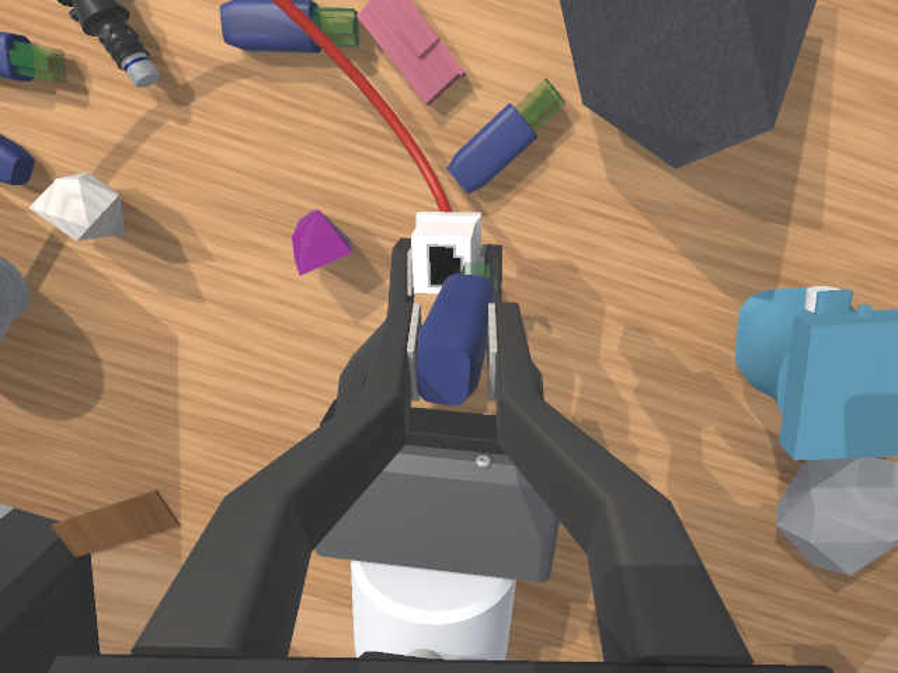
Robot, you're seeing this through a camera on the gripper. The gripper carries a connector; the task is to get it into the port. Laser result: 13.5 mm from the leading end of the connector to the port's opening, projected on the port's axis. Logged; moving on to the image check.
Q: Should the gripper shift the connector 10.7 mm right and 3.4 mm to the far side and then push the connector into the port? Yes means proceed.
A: No. That move goes the wrong way. Tilt the connector's tail end 3 degrees right, pivoting on its tip. Turn it 4 degrees counterclockwise, as seen from its tail end. Shift the connector 10.7 mm left and 3.4 mm to the far side. Then push it straight in.
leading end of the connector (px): (476, 282)
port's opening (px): (441, 266)
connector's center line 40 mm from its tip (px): (450, 354)
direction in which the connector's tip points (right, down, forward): [0.16, -0.44, 0.89]
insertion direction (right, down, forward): [0.10, -0.44, 0.89]
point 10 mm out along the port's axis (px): (437, 278)
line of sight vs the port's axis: 21 degrees
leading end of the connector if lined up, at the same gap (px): (435, 283)
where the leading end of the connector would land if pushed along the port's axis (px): (479, 265)
